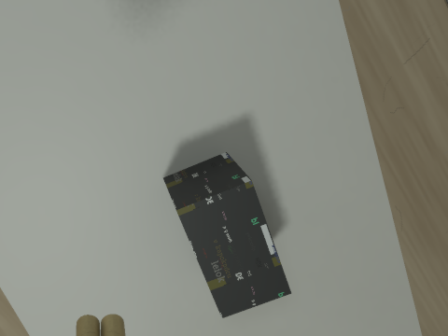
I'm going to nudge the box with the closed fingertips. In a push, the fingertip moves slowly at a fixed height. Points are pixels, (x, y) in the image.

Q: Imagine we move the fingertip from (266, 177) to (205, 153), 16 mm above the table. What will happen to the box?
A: It slides, and turns counterclockwise by about 25° (seen from above).

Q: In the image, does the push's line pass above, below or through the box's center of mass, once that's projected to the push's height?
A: Above it

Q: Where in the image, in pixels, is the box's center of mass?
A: (224, 232)

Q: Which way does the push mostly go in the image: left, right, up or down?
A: left
